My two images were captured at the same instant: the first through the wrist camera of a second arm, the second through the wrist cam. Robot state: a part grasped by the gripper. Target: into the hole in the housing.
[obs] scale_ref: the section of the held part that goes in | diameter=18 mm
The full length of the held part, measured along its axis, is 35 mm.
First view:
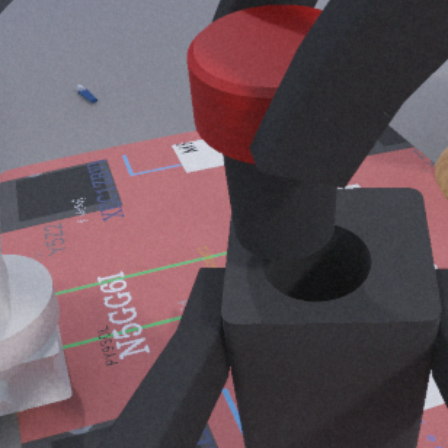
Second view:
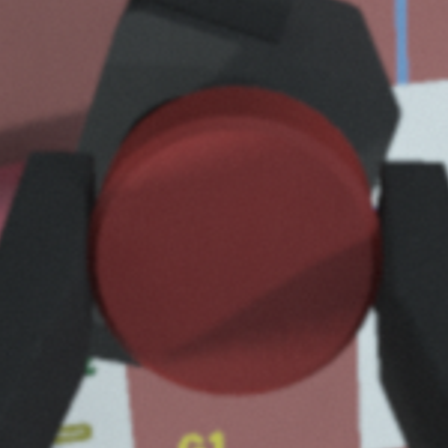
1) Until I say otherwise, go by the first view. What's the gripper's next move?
Shift the part 5 mm right and 3 mm closer to the camera. Then slide it straight in.
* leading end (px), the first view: (284, 224)
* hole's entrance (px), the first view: (316, 260)
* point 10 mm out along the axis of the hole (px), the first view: (316, 217)
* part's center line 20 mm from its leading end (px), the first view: (280, 127)
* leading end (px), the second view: (238, 154)
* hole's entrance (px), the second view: (198, 176)
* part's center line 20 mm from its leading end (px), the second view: (236, 211)
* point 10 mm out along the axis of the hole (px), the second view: (195, 203)
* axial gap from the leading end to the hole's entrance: 6 mm
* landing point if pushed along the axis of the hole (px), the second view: (239, 140)
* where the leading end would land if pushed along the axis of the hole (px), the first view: (285, 248)
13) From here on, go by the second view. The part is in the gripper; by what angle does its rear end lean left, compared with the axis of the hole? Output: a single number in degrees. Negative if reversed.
0.2
